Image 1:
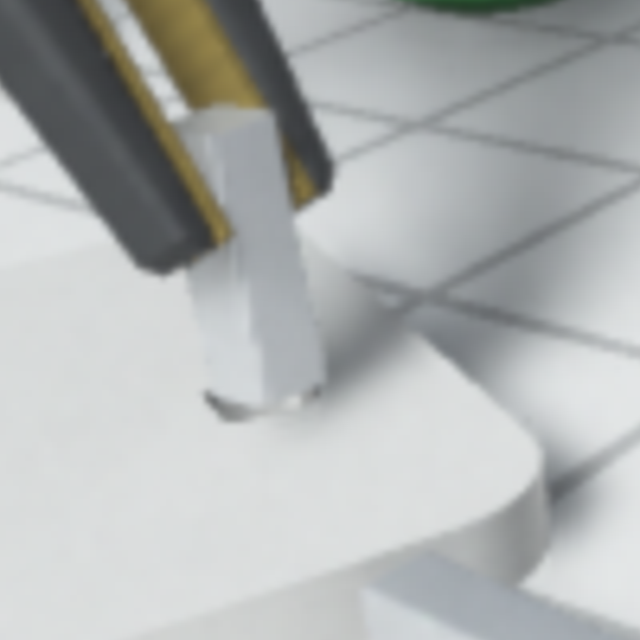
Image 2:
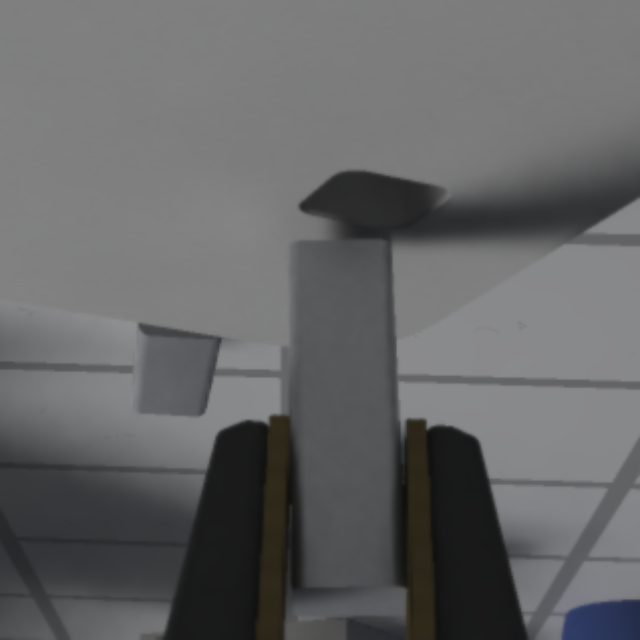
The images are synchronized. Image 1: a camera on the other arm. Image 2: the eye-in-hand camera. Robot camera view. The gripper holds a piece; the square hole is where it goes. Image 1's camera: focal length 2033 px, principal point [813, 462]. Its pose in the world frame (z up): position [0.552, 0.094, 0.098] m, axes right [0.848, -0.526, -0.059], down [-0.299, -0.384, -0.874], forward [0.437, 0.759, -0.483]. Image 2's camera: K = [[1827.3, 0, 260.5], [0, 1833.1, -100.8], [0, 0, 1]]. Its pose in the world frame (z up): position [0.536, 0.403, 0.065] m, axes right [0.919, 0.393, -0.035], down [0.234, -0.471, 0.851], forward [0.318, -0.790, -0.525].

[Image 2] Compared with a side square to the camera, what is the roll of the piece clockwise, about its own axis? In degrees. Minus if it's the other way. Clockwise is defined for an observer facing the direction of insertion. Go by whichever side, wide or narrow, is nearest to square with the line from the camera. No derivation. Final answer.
1
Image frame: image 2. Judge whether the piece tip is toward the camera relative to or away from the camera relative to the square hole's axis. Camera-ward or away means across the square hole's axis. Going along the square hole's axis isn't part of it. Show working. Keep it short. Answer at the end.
Image 2: tip at [339, 261], square hole at [374, 201]
Image 1: tip at [270, 386], square hole at [260, 393]
Let g be the gap along the axis, d the offset away from image 2's camera, and s the offset to the right in image 2
s ≈ -2.8 mm
In image 2 it looks 4.9 mm out along the axis: 0.92 g + 0.38 d = 4.9
In image 1 it looks 0.5 mm out along the axis: 0.91 g - 0.33 d + 0.26 s = 0.5
Solving: g = 3.2 mm, d = 5.1 mm
Final answer: Away
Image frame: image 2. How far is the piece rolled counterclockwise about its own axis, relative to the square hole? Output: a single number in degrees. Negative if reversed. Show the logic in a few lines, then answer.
Across its tip, its midline runs from [287, 262] to [390, 260]
Matched to the square hole, that would run from [292, 253] to [385, 269]
So it's rolled about 25° counterclockwise
Final answer: 25
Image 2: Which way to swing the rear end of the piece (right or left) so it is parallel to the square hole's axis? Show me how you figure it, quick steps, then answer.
Tip at [339, 261]
20 mm back along its center line: [346, 510]
If it were straight, that would be at [335, 514]
The difference has a component of 10.8 px right
At about 13.28 px/mm, that's 10.8 / 13.28 = 0.8 mm
Its rear end leans asin(0.8 / 20) = 2° that way, so its tip points left
Final answer: Left
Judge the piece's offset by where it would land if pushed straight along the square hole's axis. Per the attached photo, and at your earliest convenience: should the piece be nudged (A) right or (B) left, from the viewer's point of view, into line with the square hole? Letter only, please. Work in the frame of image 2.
A
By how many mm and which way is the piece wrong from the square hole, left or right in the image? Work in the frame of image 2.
2.8 mm left
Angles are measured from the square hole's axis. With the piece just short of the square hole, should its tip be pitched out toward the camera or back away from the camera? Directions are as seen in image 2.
Out toward the camera
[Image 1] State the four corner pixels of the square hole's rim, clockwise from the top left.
[199, 389], [290, 363], [322, 396], [228, 424]
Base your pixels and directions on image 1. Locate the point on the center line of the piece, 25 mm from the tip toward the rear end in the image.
[217, 137]
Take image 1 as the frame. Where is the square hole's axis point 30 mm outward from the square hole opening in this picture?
[199, 106]
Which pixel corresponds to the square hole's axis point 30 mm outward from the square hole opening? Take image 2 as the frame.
[373, 596]
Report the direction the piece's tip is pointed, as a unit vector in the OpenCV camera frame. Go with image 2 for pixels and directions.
[0.00, -0.82, 0.57]
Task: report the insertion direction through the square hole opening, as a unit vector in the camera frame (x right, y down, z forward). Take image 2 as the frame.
[0.04, -0.85, 0.52]
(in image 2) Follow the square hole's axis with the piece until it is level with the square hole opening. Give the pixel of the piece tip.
[339, 224]
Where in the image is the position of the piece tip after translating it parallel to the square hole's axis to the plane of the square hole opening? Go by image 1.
[276, 415]
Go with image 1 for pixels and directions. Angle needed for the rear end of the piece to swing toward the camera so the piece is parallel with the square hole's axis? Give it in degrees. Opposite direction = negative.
4
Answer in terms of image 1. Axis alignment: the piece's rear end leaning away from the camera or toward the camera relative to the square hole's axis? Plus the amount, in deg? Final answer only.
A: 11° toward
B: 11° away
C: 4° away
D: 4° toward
C
